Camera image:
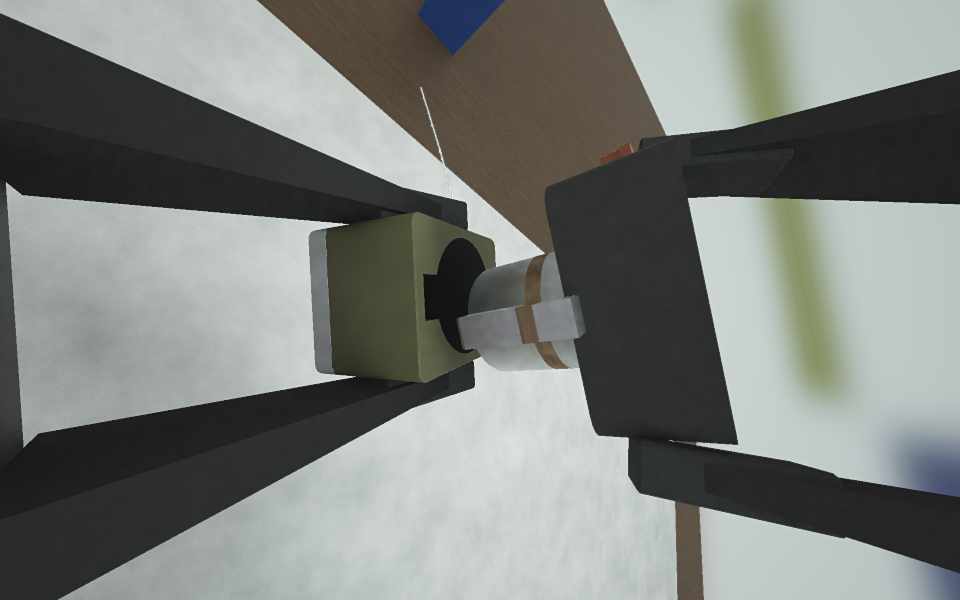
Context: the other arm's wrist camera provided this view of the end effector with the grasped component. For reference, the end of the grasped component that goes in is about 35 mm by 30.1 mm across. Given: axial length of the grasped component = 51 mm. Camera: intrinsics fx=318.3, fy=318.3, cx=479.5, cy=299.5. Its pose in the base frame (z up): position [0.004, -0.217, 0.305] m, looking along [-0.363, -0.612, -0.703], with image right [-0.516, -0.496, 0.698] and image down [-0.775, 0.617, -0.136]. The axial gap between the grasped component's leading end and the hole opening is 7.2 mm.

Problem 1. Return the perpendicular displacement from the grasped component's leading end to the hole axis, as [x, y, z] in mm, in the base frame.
[8.6, -0.4, 2.6]
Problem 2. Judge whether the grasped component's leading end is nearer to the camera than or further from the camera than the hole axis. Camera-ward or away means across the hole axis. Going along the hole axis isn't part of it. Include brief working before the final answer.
Leading end at (497,319), hole at (466,295)
Gap along the axis ≈ 7.2 mm
Pushed straight in, it lands at (475,319)
Its miss has a component of 8.0 px further from the camera
Scale that way ≈ 1.49 px/mm
Offset = 8.0 / 1.49 = 5.4 mm
Answer: Further
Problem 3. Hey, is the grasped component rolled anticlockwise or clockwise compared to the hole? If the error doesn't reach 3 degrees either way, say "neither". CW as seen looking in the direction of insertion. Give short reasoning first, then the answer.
Across its leading end, its midline runs from (487,272) to (507,366)
Matched to the hole, that would run from (489,272) to (505,367)
So it's rolled about 5° anticlockwise
Answer: Anticlockwise
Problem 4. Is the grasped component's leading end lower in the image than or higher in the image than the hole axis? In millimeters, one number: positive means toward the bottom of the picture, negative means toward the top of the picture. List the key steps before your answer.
Leading end at (497,319), hole at (466,295)
Gap along the axis ≈ 7.2 mm
Pushed straight in, it lands at (475,319)
Its miss has a component of 24.4 px toward the bottom of the picture
Scale that way ≈ 3.37 px/mm
Offset = 24.4 / 3.37 = 7.2 mm
Answer: +7.2
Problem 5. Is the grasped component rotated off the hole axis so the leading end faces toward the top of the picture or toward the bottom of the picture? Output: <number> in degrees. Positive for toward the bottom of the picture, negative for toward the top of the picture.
+8
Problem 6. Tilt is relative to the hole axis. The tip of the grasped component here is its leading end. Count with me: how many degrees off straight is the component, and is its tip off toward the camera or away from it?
10 degrees, away from the camera.
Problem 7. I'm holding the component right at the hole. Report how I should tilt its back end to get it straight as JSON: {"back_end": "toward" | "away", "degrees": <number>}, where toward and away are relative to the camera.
{"back_end": "away", "degrees": 10}
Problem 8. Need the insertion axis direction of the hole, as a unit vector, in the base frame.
[0.29, 0.22, -0.93]
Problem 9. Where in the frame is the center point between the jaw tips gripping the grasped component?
(634,297)
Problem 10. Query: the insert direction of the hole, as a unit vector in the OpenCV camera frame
[-0.91, 0.03, 0.42]
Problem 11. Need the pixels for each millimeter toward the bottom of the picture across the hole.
3.4
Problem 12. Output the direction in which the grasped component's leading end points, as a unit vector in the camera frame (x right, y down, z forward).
[-0.81, 0.17, 0.56]
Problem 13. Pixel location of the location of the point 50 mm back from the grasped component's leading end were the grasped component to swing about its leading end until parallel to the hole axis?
(700,317)
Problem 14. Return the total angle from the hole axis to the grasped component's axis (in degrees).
12 degrees
